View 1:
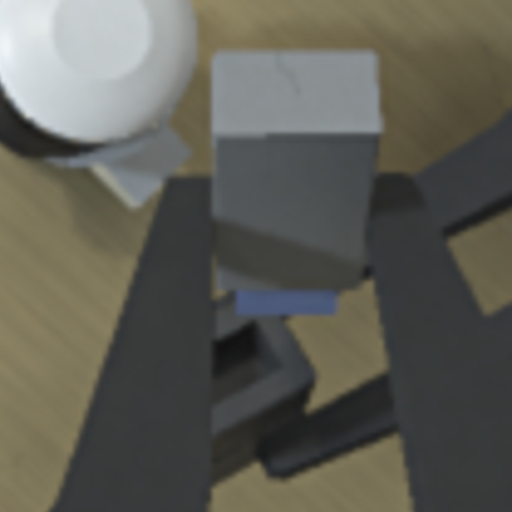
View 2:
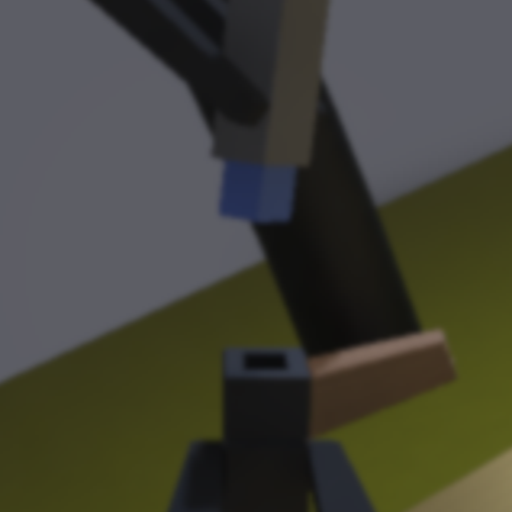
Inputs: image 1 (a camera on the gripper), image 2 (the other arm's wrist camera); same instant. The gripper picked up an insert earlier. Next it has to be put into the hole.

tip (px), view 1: [285, 288]
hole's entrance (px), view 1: [230, 364]
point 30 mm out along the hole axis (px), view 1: [251, 261]
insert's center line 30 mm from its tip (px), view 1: [293, 131]
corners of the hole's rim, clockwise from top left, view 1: [177, 360], [255, 319], [284, 367], [205, 411]
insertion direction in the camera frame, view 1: [-0.08, 0.59, 0.80]
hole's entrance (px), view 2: [265, 361]
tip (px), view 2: [254, 218]
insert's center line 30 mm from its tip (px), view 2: [280, 4]
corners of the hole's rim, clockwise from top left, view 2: [242, 352], [285, 352], [289, 371], [243, 371]
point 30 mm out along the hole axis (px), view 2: [266, 162]
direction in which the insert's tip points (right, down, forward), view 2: [-0.11, 0.98, 0.15]
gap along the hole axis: 22 mm
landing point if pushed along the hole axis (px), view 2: [253, 368]
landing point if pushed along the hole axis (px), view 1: [267, 362]
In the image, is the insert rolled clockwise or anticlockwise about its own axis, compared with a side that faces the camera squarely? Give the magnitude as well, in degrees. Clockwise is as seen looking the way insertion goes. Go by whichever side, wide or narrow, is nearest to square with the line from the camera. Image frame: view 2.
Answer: clockwise, 27°
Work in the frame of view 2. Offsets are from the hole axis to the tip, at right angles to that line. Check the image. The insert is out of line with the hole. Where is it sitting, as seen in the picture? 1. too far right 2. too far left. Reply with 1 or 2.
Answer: 2
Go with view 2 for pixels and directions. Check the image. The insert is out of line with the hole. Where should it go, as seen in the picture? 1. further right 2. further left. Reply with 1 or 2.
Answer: 1
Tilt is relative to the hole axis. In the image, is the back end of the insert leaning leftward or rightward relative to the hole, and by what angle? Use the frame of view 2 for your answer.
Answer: Rightward, 7°
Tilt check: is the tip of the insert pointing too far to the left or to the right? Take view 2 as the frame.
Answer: left
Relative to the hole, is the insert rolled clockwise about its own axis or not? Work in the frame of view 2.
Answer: yes
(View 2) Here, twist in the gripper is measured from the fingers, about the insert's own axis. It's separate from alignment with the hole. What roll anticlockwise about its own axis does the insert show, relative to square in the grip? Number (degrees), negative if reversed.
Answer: 0
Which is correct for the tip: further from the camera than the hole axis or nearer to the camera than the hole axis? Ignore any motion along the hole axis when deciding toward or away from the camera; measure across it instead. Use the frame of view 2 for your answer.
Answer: nearer
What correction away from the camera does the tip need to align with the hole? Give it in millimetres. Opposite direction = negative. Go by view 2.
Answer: 4
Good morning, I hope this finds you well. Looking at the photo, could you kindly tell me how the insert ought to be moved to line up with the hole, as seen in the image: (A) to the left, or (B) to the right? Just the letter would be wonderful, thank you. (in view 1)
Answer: A
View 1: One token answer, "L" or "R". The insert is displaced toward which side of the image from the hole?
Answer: R
